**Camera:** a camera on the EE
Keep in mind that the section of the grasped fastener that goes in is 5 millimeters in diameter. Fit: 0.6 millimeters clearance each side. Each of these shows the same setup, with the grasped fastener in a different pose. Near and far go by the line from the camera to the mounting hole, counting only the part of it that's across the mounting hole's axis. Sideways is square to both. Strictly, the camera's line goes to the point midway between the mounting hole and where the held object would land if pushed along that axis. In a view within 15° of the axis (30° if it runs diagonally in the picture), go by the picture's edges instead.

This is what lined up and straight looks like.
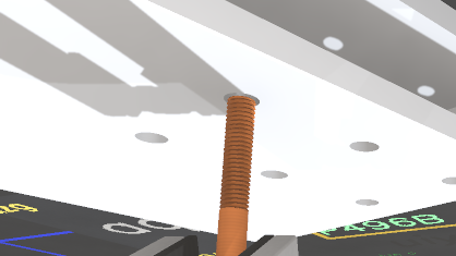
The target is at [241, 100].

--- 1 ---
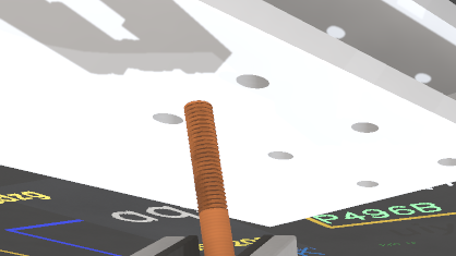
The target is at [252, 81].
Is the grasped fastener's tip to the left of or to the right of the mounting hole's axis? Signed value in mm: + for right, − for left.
-9.3
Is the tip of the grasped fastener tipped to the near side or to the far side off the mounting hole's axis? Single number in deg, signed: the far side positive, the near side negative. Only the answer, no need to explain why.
6
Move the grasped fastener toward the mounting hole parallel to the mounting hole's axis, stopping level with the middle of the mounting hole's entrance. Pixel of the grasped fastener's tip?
[202, 59]

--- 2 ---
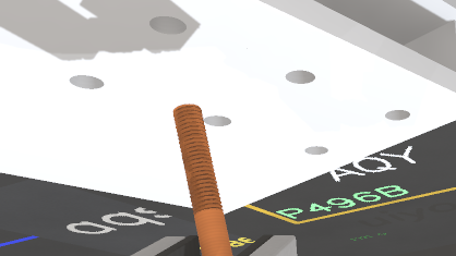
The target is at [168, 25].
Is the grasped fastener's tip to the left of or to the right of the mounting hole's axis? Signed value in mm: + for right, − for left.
3.2
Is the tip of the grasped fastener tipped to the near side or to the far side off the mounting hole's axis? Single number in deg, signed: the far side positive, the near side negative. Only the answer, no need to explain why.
6
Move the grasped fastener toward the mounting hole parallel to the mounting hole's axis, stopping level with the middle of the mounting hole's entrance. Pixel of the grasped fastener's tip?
[186, 32]

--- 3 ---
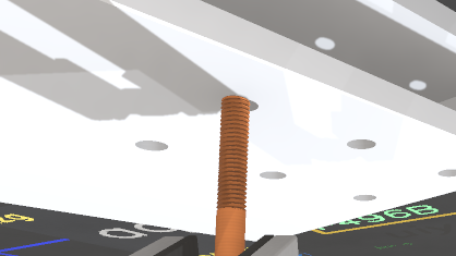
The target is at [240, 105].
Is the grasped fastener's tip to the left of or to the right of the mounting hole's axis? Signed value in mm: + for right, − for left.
-0.8
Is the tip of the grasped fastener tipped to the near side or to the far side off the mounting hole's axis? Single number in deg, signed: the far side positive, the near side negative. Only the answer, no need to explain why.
0
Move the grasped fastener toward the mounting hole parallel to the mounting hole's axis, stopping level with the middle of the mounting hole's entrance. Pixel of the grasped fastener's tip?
[235, 99]

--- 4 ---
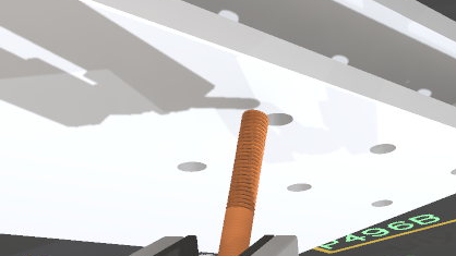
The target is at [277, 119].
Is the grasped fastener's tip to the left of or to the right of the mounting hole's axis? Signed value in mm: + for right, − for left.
-4.0
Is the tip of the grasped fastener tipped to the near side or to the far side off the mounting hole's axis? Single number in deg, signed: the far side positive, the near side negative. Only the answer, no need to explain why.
10
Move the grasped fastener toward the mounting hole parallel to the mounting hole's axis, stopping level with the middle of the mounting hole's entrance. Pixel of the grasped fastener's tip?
[254, 103]

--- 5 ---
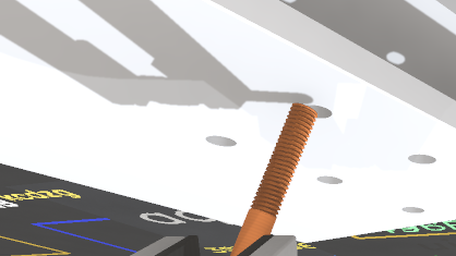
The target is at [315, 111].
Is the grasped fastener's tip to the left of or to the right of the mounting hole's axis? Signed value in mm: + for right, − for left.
-1.8
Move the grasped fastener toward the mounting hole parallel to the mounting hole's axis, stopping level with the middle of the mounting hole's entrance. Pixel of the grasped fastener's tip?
[306, 98]

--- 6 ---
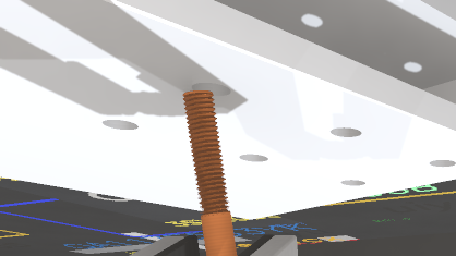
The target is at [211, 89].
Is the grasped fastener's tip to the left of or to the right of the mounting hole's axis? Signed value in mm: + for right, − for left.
-2.1
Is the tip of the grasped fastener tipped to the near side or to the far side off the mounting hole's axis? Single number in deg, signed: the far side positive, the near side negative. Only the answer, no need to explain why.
-7
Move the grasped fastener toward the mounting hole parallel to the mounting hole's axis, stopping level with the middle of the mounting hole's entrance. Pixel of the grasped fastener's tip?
[198, 89]

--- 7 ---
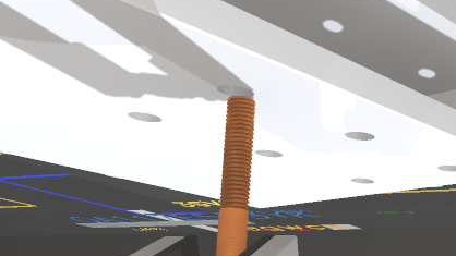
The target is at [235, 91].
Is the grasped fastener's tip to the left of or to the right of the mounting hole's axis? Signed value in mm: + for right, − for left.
1.2
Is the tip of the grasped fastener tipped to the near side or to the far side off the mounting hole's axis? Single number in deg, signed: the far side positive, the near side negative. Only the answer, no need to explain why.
5
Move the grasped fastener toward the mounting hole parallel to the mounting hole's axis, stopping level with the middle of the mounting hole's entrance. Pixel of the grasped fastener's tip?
[242, 95]
